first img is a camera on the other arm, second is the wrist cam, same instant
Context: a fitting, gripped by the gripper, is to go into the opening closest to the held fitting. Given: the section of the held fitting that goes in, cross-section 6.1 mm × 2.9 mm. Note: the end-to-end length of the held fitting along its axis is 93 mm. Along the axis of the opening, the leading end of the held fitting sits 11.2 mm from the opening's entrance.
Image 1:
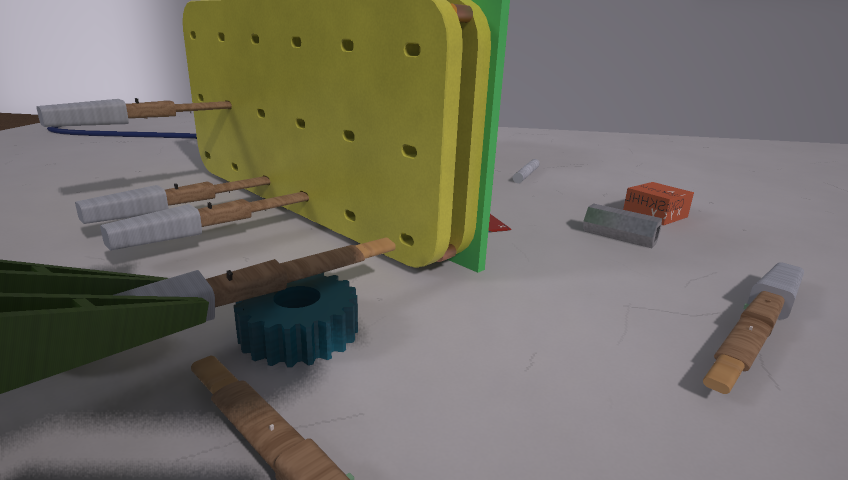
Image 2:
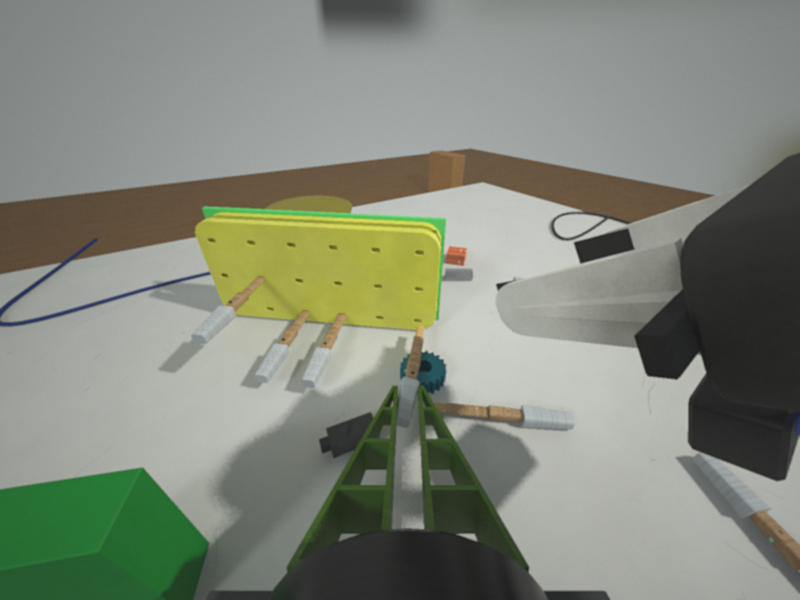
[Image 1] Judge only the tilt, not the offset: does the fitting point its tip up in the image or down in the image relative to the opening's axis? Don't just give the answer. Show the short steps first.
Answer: Tip at (390, 243)
50 mm back along its center line: (250, 282)
If it were straight, that would be at (253, 288)
The difference has a component of 6.7 px up in the image
At about 3.65 px/mm, that's 6.7 / 3.65 = 1.8 mm
Its tail end leans asin(1.8 / 50) = 2° that way, so its tip points down in the image
Answer: down
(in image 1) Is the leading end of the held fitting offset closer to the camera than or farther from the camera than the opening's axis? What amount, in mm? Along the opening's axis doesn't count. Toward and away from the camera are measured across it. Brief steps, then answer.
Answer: Image 1: tip at (390, 243), opening at (406, 239)
Image 2: tip at (420, 327), opening at (417, 321)
Let g be the gap along the axis, d the offset away from image 1's camera, and s the offset downward in image 1
s ≈ -0.4 mm
In image 1 it looks 5.7 mm out along the axis: 0.77 g + 0.64 d = 5.7
In image 2 it looks 3.5 mm across the axis (right is positive): -0.82 d + 0.58 s = 3.5
Solving: g = 11.2 mm, d = -4.6 mm
Answer: closer, 4.6 mm
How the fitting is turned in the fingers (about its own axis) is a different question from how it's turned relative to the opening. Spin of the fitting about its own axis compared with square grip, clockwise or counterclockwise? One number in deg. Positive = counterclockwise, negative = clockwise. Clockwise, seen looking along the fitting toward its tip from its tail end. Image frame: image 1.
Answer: -14
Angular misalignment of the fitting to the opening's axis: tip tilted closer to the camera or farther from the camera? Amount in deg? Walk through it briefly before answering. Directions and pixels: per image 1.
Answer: Tip at (390, 243)
50 mm back along its center line: (250, 282)
If it were straight, that would be at (253, 288)
The difference has a component of 1.0 px farther from the camera
At about 1.47 px/mm, that's 1.0 / 1.47 = 0.7 mm
Its tail end leans asin(0.7 / 50) = 1° that way, so its tip points closer to the camera
Answer: closer, 1°
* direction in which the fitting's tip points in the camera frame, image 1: [0.72, -0.21, 0.66]
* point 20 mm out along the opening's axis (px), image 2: (415, 336)
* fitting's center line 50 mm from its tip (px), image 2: (412, 370)
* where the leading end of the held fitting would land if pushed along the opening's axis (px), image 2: (422, 319)
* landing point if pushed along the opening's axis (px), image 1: (413, 236)
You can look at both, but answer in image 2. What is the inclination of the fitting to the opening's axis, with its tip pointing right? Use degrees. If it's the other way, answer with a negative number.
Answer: 2
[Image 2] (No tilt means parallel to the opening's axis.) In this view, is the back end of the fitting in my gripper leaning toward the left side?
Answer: Yes
